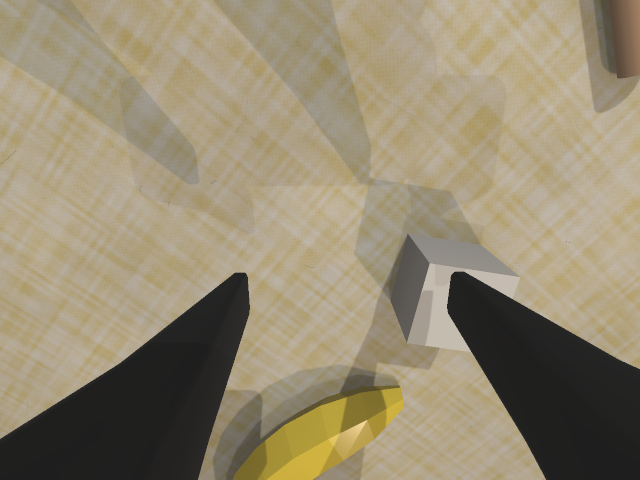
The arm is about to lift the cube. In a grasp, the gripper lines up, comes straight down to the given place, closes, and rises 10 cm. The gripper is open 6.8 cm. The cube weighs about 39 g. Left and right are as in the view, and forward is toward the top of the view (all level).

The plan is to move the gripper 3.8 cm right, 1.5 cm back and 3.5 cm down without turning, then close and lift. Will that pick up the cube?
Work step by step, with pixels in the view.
Open fingertips: (350, 285) and (503, 284)
Their height above the table: 1.3 cm
Way in: clear.
The fingers overlap it by 2.2 cm from their tips.
Width at the pads: 3.6 cm
Once gripped, the pads press on it head-on.
Weight: about 39 g
Center of mass: (446, 290), 0.1 cm horizontally from the middle of where it's gripped
The pads can hold that.
Answer: Yes

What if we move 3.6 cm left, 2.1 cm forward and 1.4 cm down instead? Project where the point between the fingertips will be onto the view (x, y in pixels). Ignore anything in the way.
(246, 220)

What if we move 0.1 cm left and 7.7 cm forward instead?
(353, 36)

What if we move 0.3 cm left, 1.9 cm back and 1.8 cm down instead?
(336, 313)

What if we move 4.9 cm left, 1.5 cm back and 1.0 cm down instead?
(215, 315)
